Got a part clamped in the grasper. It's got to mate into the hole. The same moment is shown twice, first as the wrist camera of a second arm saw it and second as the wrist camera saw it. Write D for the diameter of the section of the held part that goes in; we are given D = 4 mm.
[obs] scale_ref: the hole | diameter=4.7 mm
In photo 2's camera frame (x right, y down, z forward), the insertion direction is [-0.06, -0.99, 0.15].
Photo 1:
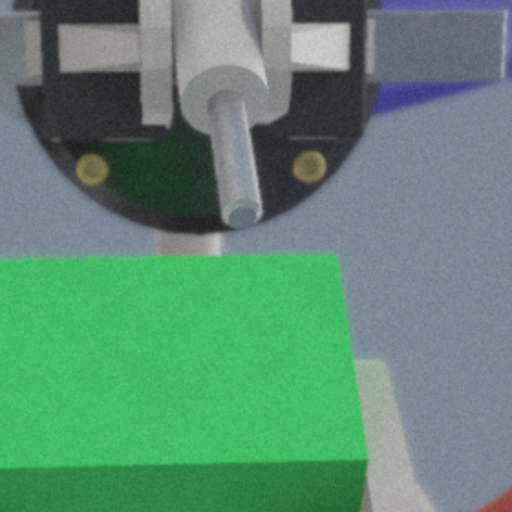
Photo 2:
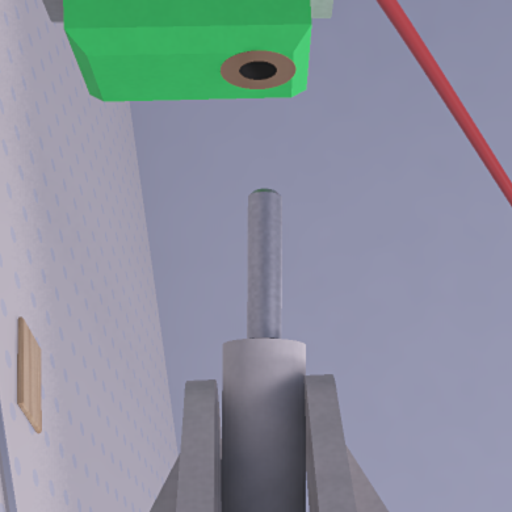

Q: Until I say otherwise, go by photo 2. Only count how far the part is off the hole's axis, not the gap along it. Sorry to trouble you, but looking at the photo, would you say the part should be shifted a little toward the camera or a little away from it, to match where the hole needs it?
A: away
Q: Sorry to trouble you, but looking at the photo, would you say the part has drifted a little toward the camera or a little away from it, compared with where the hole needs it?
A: toward
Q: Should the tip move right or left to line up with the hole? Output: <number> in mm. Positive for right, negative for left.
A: -0.1
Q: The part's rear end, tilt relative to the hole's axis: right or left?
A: left
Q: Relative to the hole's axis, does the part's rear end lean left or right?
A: left
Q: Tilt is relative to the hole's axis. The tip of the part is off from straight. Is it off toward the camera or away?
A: toward
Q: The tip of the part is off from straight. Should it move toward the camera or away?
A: away
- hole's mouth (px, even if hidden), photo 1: [253, 316]
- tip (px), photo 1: [242, 217]
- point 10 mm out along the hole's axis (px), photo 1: [246, 241]
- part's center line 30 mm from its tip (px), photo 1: [214, 33]
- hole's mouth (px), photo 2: [258, 70]
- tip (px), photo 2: [265, 192]
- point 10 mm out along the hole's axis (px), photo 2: [262, 147]
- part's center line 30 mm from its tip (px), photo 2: [263, 449]
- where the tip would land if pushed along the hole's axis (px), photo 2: [258, 58]
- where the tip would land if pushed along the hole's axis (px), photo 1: [252, 339]
